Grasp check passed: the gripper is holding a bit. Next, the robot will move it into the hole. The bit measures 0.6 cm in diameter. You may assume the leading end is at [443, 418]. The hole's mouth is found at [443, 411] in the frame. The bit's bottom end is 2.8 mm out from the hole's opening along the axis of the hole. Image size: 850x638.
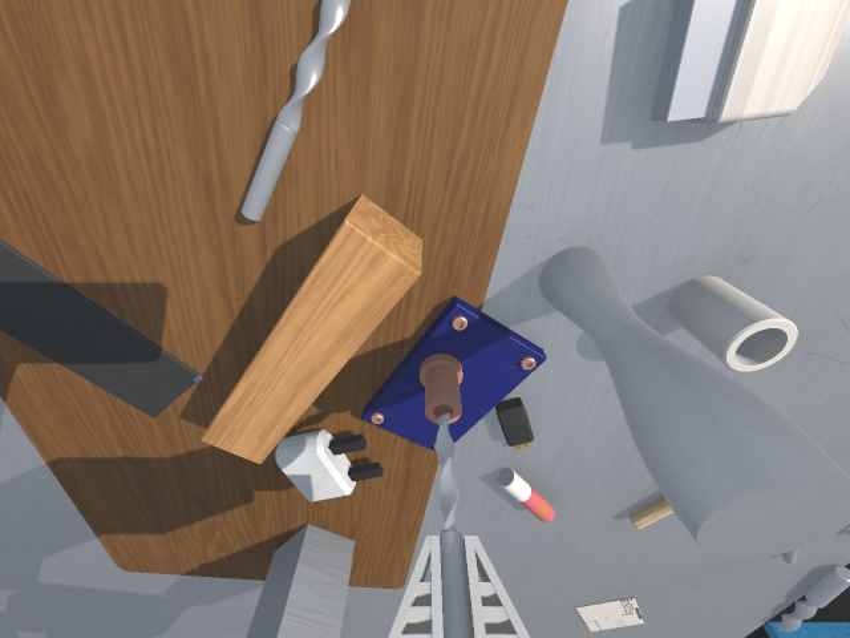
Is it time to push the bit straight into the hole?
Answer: Yes. It's lined up and straight, so guide it straight in.

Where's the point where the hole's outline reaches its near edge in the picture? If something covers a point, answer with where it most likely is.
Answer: [442, 404]

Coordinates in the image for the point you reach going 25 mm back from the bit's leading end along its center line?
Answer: [447, 486]

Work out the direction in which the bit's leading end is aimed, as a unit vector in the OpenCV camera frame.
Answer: [0.00, -0.54, 0.84]

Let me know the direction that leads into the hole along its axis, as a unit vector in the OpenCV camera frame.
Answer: [0.00, -0.53, 0.85]

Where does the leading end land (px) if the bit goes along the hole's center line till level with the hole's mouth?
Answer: [443, 411]
